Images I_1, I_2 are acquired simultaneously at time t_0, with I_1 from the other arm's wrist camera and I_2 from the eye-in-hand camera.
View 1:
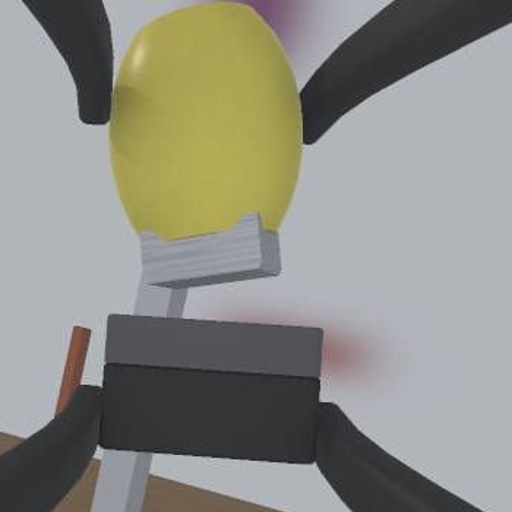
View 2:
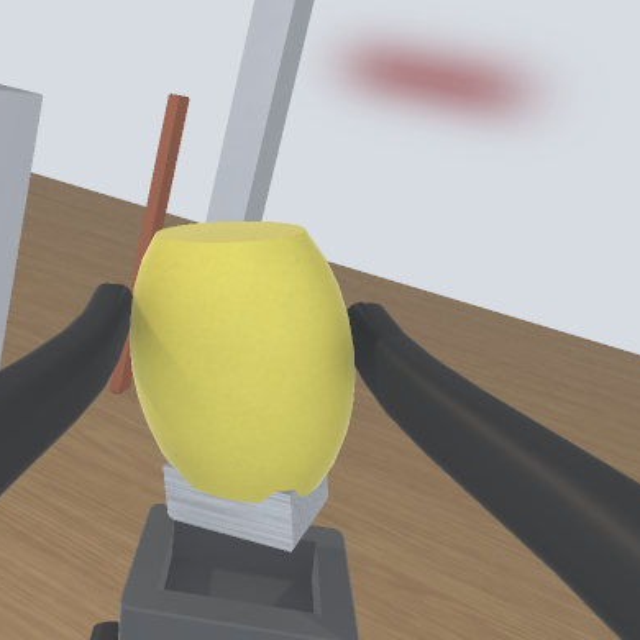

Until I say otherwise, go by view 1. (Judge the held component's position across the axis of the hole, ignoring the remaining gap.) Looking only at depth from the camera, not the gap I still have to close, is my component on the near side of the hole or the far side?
It's on the far side.
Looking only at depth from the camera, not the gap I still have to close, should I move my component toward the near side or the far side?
Toward the near side.
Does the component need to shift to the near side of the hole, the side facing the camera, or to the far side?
near
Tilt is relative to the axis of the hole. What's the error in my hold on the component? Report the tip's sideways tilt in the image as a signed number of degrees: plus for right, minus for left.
9°
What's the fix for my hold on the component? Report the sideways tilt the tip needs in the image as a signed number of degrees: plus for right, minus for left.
-9°
